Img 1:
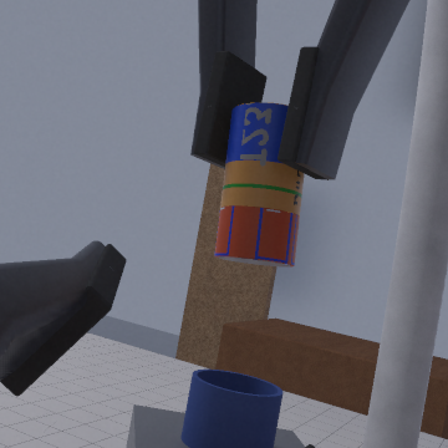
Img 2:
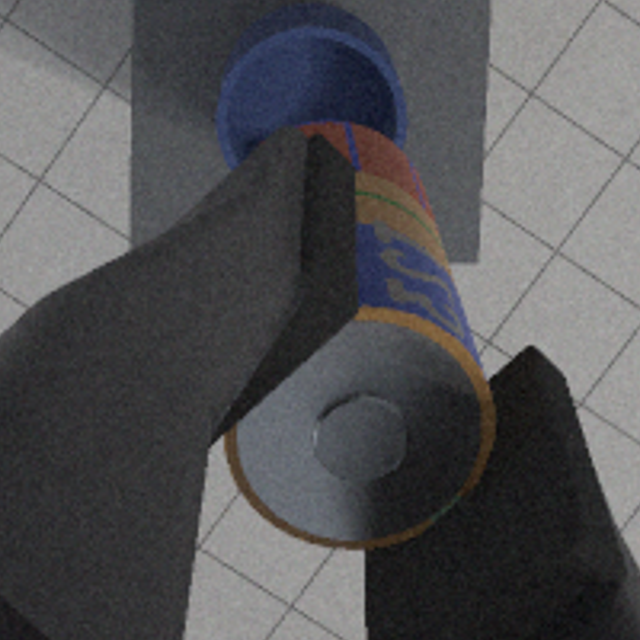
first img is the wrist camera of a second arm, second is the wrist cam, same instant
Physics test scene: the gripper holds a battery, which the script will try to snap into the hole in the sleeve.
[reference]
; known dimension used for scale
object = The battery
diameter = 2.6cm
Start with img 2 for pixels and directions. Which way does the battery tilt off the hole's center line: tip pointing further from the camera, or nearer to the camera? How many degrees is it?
6° nearer
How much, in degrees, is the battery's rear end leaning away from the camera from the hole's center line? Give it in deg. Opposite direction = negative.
6
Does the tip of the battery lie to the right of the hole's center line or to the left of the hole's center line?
right
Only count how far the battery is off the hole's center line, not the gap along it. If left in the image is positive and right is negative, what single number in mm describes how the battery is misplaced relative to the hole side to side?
-0.9 mm
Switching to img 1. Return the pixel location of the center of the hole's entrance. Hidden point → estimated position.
(237, 382)
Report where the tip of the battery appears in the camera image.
(254, 262)
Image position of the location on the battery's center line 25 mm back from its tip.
(262, 187)
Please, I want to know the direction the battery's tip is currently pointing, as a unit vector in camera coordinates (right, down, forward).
[-0.13, 0.99, -0.11]
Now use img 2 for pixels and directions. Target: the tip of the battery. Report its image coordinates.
(325, 214)
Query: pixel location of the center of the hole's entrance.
(311, 121)
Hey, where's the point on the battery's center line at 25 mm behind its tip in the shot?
(340, 307)
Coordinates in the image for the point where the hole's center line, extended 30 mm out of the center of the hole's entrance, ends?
(315, 178)
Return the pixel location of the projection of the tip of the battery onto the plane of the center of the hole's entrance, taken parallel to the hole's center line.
(318, 134)
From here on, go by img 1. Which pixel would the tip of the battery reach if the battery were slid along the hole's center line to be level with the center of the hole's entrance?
(232, 380)
